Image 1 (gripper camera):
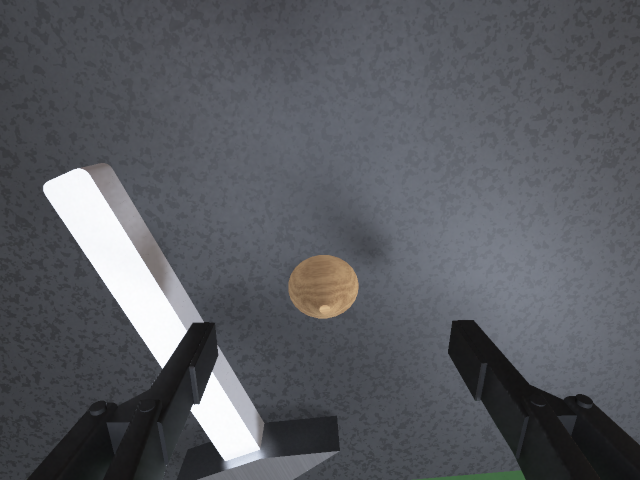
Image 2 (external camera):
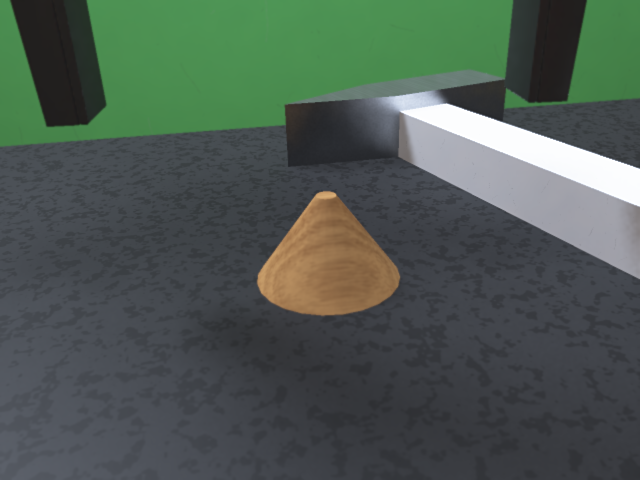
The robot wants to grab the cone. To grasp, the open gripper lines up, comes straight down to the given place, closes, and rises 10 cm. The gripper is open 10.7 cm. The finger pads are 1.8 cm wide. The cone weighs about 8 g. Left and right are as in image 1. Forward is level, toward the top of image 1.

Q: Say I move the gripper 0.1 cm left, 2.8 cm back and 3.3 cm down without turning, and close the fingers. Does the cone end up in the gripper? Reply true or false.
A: false
